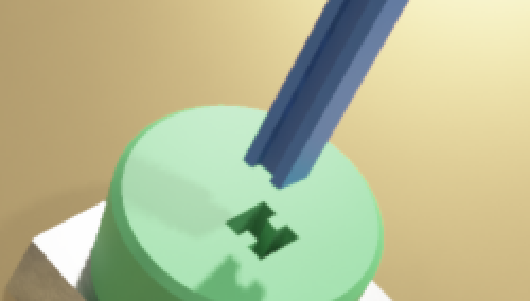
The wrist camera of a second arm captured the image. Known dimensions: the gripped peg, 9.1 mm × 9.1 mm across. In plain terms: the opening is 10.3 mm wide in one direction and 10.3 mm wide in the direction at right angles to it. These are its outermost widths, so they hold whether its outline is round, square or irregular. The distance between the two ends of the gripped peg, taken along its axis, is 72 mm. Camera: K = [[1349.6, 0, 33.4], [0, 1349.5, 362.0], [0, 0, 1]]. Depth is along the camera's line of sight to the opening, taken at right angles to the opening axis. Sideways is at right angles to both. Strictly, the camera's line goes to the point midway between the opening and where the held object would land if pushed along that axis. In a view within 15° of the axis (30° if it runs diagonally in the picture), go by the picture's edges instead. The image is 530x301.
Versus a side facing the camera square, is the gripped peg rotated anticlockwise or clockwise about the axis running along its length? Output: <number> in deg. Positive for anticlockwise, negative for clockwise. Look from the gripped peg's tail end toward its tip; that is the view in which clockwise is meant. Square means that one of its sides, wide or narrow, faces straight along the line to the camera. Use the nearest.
-21
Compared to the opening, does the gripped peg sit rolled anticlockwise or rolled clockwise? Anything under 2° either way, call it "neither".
Anticlockwise
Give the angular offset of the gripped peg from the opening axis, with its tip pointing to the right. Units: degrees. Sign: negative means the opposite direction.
-4
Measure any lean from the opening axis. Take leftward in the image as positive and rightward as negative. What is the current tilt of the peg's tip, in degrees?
4°
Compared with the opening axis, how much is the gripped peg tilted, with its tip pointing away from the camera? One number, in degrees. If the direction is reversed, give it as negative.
-17
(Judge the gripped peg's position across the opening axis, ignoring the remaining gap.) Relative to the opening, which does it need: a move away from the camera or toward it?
toward
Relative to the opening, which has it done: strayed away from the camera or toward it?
away
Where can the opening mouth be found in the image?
(262, 230)
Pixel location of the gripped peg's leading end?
(273, 171)
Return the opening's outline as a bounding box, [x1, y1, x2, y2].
[227, 203, 297, 258]
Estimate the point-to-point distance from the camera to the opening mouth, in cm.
25.8 cm
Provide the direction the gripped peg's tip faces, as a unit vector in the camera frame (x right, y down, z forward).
[-0.32, 0.69, 0.65]
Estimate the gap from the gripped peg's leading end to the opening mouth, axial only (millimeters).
13.7
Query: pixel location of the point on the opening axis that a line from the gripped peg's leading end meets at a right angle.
(283, 183)
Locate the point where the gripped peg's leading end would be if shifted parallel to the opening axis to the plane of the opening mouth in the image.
(252, 218)
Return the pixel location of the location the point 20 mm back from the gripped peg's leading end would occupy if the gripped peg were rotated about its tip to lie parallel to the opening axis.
(308, 93)
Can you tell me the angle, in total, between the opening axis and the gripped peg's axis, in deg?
18
